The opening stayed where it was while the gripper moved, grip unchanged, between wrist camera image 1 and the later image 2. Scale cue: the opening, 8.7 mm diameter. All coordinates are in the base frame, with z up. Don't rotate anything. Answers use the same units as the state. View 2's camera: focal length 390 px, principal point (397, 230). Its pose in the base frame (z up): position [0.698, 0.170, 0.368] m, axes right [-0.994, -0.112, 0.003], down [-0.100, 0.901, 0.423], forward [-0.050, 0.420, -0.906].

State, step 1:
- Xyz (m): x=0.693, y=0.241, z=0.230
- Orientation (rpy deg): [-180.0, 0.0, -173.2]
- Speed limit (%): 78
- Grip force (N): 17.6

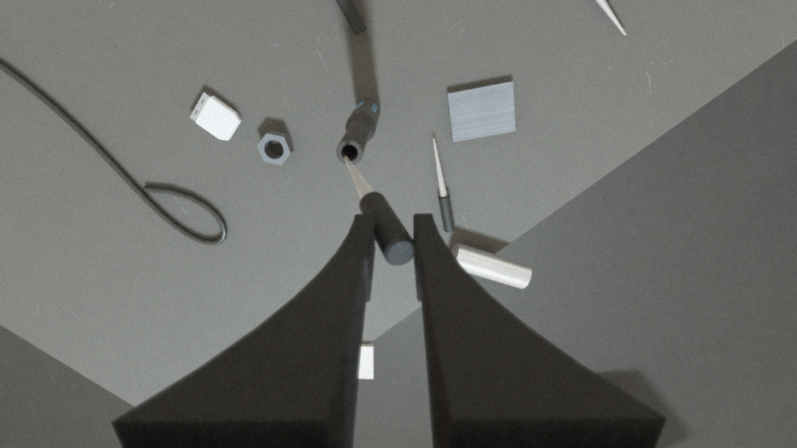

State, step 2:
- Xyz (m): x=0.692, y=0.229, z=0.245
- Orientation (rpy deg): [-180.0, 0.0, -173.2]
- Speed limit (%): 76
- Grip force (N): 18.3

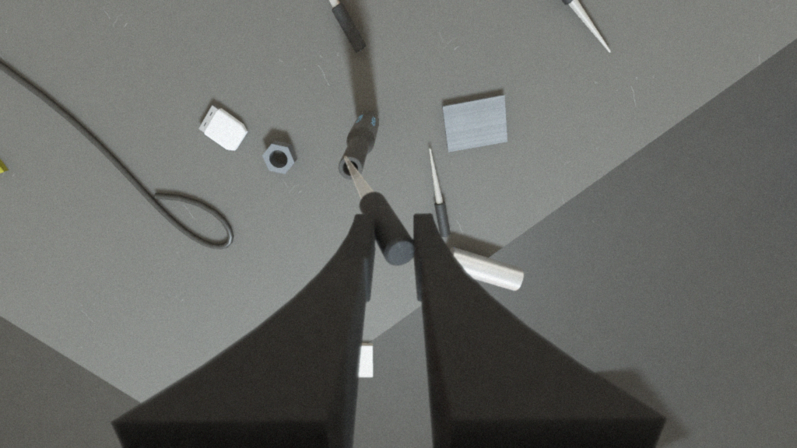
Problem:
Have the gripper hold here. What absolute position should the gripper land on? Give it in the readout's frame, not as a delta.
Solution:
x=0.692, y=0.229, z=0.245

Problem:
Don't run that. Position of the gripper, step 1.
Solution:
x=0.693, y=0.241, z=0.230
